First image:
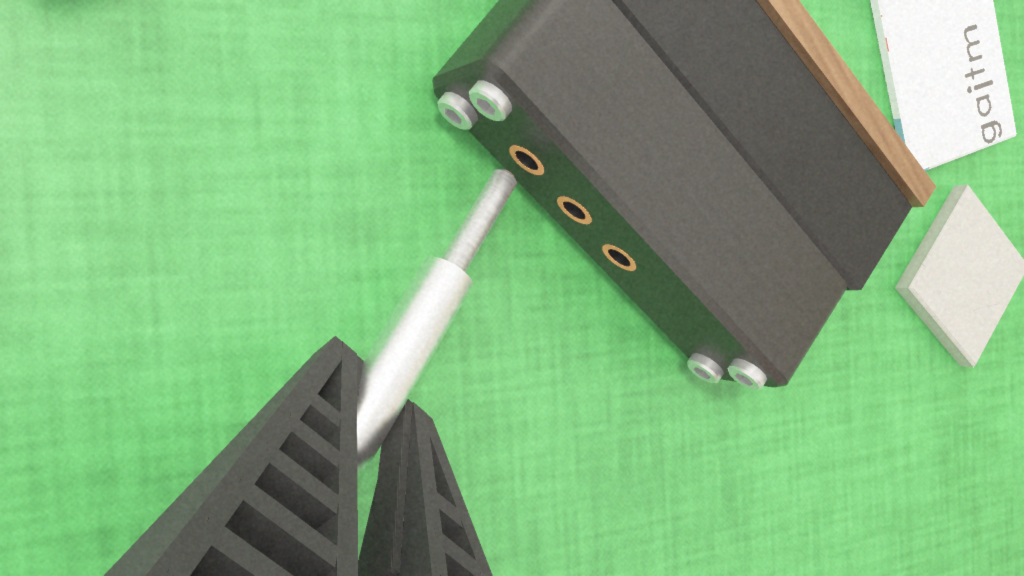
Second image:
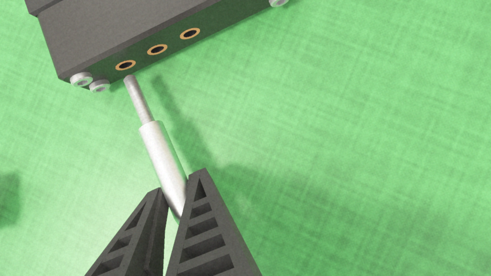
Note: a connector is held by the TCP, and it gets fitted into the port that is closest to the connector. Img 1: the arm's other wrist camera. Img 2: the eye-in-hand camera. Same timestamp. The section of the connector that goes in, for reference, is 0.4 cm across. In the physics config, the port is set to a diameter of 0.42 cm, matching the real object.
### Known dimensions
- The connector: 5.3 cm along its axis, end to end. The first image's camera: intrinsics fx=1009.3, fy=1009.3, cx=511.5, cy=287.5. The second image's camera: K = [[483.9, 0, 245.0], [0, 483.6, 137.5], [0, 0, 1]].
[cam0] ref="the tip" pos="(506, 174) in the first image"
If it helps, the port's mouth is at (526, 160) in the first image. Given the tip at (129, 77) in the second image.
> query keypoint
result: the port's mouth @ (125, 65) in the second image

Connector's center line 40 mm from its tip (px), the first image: (371, 404)
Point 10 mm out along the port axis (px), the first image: (488, 209)
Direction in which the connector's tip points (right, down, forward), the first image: [0.46, -0.82, 0.35]
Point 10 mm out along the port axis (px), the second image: (136, 94)
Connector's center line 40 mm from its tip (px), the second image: (178, 193)
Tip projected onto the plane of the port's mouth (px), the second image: (125, 66)
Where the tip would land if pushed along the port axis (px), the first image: (520, 157)
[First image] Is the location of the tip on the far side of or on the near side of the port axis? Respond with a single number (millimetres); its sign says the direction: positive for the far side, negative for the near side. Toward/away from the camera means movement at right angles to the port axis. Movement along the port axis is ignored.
0.8
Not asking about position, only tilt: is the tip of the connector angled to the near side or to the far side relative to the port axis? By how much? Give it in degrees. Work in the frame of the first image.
Far side, 4°
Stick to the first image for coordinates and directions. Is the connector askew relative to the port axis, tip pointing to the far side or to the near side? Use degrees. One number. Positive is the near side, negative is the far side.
-4
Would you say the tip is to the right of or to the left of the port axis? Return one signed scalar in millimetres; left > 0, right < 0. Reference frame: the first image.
1.0
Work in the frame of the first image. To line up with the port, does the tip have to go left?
No
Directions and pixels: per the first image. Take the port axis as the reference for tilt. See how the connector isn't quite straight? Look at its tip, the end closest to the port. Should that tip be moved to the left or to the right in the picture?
Right
